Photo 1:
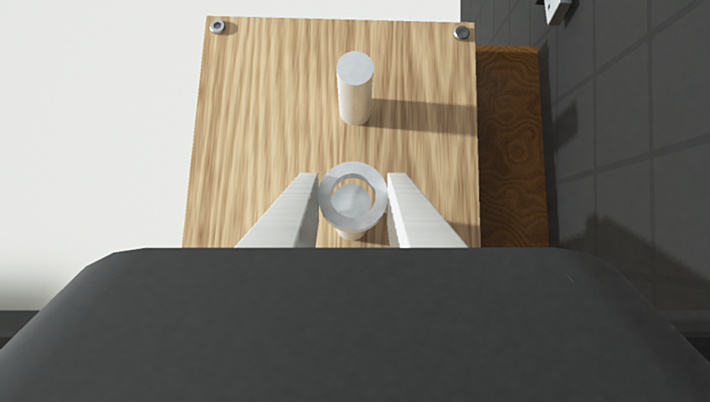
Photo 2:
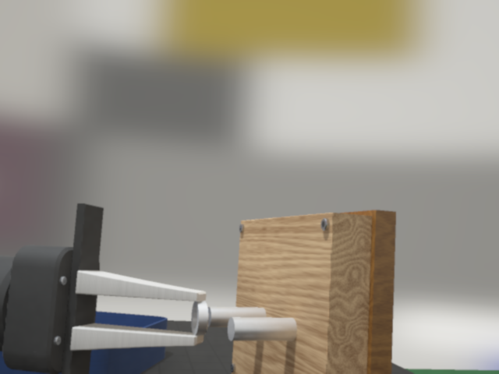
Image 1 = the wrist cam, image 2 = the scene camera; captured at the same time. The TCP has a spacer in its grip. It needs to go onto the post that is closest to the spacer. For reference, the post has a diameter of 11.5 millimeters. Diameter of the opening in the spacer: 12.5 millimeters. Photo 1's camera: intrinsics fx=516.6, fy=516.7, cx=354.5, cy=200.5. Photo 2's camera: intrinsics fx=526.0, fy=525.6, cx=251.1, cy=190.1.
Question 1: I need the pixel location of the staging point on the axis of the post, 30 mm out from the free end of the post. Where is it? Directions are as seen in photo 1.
(349, 173)
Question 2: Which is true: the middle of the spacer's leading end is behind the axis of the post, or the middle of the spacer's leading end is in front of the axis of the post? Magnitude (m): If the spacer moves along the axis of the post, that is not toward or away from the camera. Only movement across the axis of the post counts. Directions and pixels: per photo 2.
0.0003 m in front
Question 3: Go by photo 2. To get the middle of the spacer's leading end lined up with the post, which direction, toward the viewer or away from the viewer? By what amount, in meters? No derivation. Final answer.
0.0003 m away
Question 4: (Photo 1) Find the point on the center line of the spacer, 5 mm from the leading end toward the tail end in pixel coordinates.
(352, 195)
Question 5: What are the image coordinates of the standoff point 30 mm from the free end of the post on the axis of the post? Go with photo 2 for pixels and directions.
(156, 316)
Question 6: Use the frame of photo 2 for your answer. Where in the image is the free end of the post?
(208, 316)
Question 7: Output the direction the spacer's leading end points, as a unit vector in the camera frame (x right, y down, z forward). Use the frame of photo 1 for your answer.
[-0.01, 0.21, 0.98]
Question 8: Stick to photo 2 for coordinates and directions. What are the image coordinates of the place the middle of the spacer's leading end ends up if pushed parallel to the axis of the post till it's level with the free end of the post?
(208, 317)
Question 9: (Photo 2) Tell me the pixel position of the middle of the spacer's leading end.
(204, 317)
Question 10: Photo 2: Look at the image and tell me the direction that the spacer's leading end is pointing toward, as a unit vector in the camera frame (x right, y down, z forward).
[0.95, 0.08, 0.31]
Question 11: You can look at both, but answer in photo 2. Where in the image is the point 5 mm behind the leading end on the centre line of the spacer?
(195, 317)
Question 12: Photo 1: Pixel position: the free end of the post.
(350, 202)
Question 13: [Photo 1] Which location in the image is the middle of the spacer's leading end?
(352, 199)
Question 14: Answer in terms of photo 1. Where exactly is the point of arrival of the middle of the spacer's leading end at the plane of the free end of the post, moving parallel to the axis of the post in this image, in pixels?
(352, 201)
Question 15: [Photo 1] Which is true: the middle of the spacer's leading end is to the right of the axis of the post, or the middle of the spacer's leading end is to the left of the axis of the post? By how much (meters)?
0.0006 m right
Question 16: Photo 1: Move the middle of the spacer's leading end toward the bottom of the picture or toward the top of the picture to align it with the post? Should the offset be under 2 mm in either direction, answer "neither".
neither
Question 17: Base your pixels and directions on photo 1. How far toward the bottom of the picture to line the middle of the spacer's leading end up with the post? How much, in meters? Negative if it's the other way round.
0.0004
